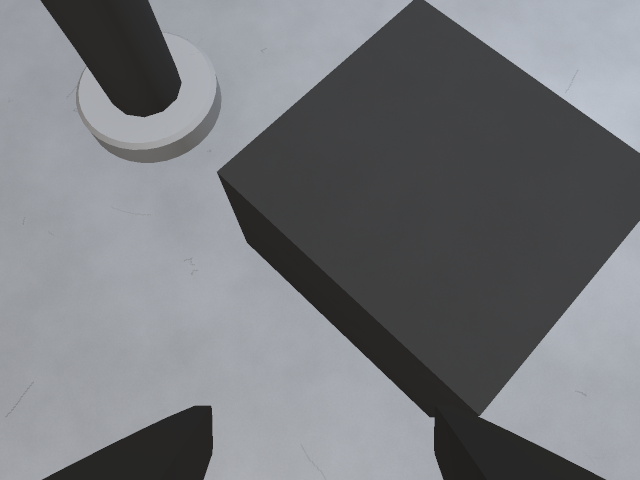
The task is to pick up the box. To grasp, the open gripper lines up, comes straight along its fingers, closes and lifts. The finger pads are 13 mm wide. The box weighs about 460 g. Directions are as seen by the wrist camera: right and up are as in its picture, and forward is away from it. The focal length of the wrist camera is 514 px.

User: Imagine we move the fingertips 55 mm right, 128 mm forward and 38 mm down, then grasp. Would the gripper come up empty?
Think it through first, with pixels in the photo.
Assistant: Open fingertips: (367, 411) and (484, 411)
Their height above the table: 11 mm
Way in: clear.
The fingers overlap it by 20 mm from their tips.
They meet a corner or a slope.
That's too steep for friction to hold.
Answer: Yes

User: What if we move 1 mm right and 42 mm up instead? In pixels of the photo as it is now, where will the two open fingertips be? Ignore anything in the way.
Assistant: (216, 275) and (438, 274)

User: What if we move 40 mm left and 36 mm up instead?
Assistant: (67, 295) and (288, 295)

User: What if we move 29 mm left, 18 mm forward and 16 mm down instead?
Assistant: (130, 459) and (327, 459)

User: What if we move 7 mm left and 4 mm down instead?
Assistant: (187, 441) and (408, 441)

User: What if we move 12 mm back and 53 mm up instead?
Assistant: (202, 235) and (445, 235)

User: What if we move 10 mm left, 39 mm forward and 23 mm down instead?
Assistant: (206, 452) and (380, 452)

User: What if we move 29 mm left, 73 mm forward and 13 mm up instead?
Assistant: (180, 334) and (326, 333)
